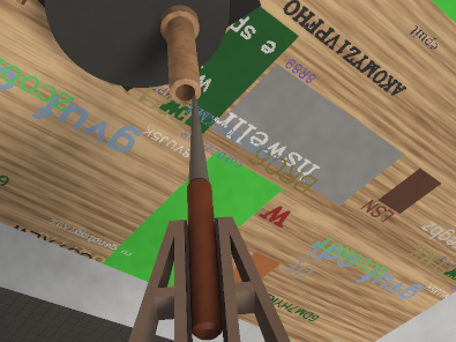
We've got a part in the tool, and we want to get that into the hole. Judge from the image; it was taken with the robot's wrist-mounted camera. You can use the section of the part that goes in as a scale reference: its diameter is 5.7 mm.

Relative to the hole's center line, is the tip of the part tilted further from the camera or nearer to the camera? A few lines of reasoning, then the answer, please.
Tip at [194, 96]
50 mm back along its center line: [201, 218]
If it were straight, that would be at [206, 214]
The difference has a component of 3.7 px further from the camera
At about 2.73 px/mm, that's 3.7 / 2.73 = 1.4 mm
Its back end leans asin(1.4 / 50) = 2° that way, so its tip points nearer to the camera
=> Nearer
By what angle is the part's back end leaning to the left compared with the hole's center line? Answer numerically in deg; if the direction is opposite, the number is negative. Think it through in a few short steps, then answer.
Tip at [194, 96]
50 mm back along its center line: [201, 218]
If it were straight, that would be at [206, 214]
The difference has a component of 5.6 px to the left
At about 4.0 px/mm, that's 5.6 / 4.0 = 1.4 mm
Its back end leans asin(1.4 / 50) = 2° that way, so its tip points to the right
=> 2
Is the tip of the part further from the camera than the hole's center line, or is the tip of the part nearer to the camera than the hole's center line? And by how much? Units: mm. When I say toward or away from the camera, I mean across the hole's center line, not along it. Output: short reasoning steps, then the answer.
Tip at [194, 96], hole at [185, 92]
Gap along the axis ≈ 1.6 mm
Pushed straight in, it lands at [193, 93]
Its miss has a component of 1.5 px further from the camera
Scale that way ≈ 2.65 px/mm
Offset = 1.5 / 2.65 = 0.6 mm
=> Further, 0.6 mm
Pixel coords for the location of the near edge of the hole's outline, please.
[184, 84]
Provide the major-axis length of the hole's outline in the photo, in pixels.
20 px
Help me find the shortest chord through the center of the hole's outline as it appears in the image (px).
16 px
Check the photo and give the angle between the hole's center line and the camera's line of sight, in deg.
35 degrees
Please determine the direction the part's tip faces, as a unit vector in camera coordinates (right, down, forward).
[-0.06, -0.70, 0.71]
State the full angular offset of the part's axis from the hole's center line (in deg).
2 degrees
